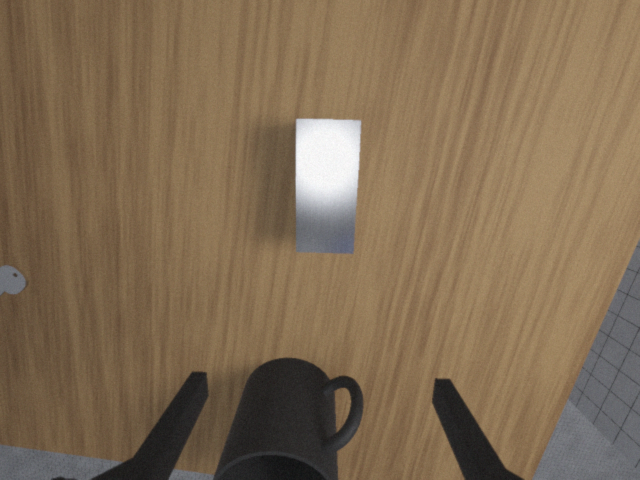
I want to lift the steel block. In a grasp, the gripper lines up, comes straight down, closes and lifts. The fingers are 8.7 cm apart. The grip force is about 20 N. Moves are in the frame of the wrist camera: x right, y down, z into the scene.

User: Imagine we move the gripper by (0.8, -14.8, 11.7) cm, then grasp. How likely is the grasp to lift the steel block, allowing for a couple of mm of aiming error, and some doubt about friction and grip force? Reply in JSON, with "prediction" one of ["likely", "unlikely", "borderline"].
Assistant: {"prediction": "borderline"}
